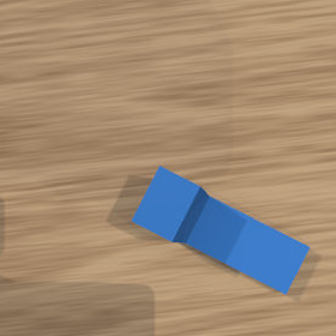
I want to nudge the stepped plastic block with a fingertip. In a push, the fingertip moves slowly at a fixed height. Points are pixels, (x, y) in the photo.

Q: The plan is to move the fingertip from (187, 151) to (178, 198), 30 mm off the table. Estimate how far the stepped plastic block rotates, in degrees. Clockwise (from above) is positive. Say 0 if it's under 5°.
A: -21
